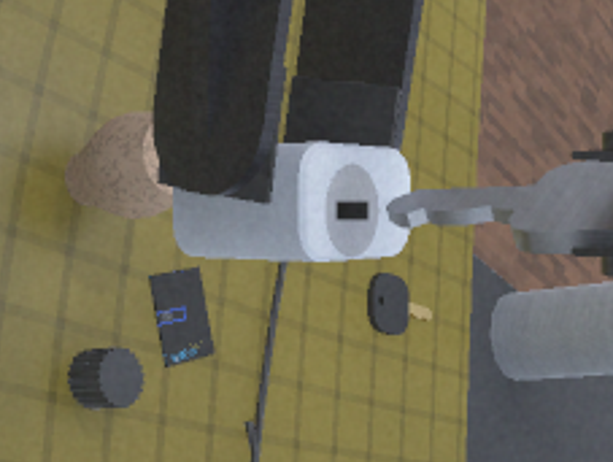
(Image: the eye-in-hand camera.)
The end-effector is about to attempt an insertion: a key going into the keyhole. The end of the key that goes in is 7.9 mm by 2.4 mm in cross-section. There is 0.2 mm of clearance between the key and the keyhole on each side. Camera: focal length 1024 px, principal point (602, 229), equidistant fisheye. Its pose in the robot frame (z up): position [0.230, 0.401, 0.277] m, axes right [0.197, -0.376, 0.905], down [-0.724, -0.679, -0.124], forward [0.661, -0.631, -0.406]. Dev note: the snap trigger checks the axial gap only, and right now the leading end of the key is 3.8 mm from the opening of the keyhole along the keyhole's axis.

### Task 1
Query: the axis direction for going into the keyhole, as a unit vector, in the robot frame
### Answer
[0.07, 0.13, -0.99]

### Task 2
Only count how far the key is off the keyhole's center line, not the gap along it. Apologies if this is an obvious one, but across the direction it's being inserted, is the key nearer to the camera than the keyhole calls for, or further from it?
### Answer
further

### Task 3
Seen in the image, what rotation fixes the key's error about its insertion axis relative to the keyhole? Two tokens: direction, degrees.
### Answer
clockwise 28

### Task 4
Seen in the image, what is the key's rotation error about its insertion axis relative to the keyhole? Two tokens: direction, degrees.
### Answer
anticlockwise 28

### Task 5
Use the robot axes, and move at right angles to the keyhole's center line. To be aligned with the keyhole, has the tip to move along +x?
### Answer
no

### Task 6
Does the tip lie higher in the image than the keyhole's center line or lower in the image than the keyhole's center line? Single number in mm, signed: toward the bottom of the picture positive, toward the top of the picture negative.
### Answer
-0.2

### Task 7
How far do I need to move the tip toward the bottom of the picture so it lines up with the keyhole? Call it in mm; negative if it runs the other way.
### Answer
+0.2

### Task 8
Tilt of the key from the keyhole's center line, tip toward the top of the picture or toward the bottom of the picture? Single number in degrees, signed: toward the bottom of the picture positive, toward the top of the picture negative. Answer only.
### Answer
+2

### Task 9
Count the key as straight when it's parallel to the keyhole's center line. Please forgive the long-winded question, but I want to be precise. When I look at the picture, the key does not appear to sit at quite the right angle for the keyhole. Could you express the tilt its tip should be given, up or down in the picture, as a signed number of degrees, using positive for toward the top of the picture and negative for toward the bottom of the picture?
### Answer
+2°
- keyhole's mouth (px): (352, 210)
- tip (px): (391, 209)
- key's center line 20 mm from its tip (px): (508, 206)
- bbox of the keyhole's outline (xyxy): [336, 201, 368, 220]
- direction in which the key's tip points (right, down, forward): [-0.93, 0.01, 0.37]
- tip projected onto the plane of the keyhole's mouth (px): (370, 209)
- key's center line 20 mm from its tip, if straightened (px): (509, 210)
